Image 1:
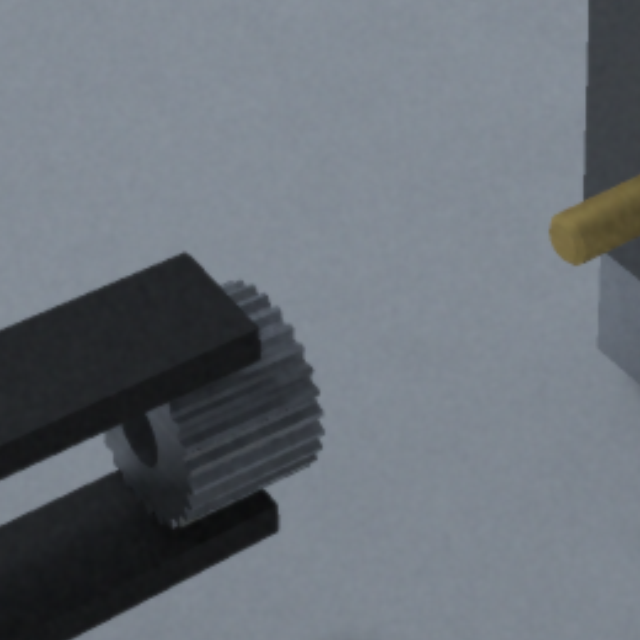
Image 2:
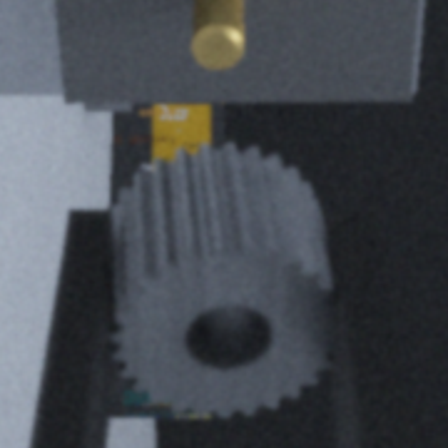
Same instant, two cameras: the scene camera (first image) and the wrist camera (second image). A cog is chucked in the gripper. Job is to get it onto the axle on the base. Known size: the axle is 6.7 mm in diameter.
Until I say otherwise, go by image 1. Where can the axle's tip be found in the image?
[562, 242]

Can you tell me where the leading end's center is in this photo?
[267, 374]

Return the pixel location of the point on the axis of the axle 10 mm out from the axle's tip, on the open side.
[493, 275]

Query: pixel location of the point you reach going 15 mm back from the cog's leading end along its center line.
[143, 427]

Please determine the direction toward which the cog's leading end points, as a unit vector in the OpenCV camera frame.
[0.77, -0.30, 0.56]

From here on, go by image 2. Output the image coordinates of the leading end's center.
[214, 229]

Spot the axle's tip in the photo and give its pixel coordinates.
[217, 50]

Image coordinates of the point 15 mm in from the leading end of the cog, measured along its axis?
[228, 332]

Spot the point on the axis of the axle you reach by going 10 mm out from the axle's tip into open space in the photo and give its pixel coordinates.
[217, 91]

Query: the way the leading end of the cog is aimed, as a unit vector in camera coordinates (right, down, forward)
[-0.09, -0.60, 0.79]

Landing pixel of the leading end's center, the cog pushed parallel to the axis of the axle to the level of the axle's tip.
[216, 41]

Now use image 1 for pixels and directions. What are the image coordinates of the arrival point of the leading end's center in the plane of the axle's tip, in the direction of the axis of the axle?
[555, 238]

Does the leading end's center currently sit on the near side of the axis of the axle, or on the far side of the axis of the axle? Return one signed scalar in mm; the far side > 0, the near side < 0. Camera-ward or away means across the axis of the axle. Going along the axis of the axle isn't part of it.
1.0

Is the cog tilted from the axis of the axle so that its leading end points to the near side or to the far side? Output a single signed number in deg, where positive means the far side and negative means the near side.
5.2

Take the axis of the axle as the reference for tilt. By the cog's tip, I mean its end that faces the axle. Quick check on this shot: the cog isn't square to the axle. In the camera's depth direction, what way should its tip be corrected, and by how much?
Toward the camera, 5.2°

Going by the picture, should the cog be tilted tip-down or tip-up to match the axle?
tip-up

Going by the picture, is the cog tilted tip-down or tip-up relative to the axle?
tip-down
